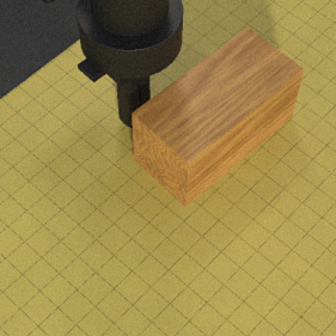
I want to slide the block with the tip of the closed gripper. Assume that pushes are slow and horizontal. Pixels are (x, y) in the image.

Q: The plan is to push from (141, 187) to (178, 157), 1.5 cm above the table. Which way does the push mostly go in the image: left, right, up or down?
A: right

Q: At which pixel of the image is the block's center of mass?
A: (217, 115)

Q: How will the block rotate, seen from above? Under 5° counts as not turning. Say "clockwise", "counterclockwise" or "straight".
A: straight
